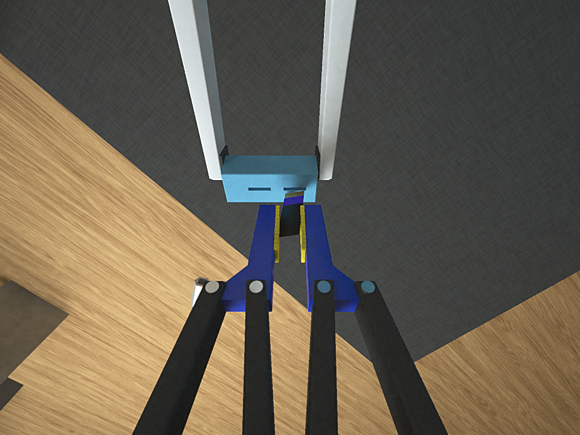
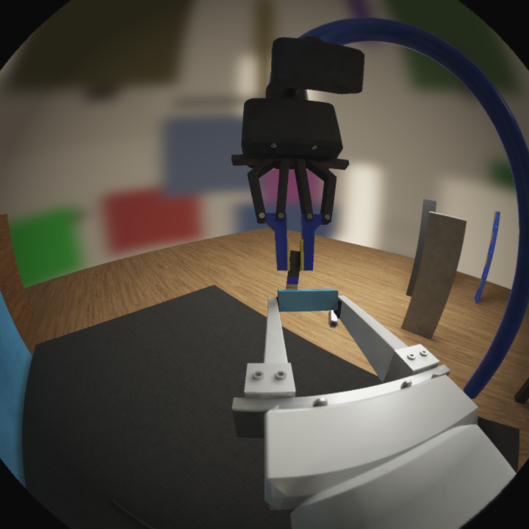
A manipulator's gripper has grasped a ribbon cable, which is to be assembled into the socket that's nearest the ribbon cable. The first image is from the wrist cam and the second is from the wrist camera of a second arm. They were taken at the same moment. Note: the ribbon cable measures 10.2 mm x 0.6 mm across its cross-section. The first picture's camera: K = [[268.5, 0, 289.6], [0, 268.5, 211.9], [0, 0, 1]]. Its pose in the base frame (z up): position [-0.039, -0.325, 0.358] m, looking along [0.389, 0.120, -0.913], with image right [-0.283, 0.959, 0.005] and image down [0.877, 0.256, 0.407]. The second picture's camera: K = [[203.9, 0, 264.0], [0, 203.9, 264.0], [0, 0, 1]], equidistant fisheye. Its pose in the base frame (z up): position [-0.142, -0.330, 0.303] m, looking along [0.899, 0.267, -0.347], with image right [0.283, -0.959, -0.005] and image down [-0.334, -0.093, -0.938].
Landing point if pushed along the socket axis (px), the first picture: (294, 191)
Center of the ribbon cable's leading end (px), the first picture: (294, 192)
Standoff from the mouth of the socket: 0.06 cm
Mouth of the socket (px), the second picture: (291, 290)
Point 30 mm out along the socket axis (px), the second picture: (291, 252)
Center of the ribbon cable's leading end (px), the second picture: (291, 289)
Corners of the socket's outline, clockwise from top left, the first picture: (283, 187), (306, 187), (306, 190), (284, 190)
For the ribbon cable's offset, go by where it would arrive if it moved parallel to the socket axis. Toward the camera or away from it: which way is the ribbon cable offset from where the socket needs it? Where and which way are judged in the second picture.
Away
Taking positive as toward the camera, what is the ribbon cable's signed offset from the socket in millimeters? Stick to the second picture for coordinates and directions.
-1.8 mm
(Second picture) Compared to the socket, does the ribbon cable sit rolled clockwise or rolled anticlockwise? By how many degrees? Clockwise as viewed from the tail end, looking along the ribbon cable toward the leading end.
Anticlockwise, 16°
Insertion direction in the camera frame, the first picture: [0.00, -0.72, 0.69]
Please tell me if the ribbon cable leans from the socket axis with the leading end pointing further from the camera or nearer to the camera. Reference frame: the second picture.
Further
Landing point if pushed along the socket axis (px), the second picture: (291, 289)
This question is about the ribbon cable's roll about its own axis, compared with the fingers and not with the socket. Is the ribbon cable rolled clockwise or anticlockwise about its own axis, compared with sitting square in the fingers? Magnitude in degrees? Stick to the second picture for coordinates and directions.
Anticlockwise, 15°
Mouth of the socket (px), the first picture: (295, 189)
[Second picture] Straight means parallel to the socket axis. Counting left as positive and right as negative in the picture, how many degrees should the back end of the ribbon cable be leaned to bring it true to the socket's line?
7°
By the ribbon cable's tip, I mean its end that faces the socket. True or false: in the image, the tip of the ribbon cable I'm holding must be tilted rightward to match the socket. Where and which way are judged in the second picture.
True
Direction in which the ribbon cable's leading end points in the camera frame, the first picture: [0.11, -0.65, 0.75]
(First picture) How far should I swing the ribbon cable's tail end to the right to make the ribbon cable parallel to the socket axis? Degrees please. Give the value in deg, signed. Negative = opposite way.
6
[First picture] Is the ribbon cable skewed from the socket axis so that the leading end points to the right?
Yes
